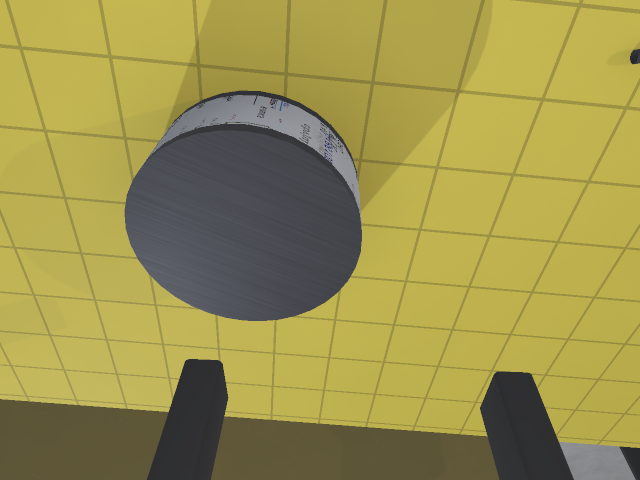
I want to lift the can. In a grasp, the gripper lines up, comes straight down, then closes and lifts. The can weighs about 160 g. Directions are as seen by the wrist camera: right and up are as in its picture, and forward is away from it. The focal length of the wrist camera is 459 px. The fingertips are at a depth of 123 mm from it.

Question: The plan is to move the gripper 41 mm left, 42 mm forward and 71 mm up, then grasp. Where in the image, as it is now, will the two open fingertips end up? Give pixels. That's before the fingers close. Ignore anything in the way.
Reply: (137, 148) and (330, 155)

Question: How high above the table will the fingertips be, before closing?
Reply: 16 mm

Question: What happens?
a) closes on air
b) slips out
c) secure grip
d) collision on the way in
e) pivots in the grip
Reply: d

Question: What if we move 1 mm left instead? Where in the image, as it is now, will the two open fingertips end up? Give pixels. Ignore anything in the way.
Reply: (222, 380) and (482, 390)

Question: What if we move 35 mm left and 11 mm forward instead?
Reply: (115, 368) and (354, 378)

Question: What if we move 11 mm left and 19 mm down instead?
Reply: (184, 449) and (444, 460)

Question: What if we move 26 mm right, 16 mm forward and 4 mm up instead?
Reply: (321, 350) and (552, 359)

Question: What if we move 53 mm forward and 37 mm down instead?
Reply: (254, 433) and (436, 441)

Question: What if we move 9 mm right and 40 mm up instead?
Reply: (259, 230) and (519, 239)
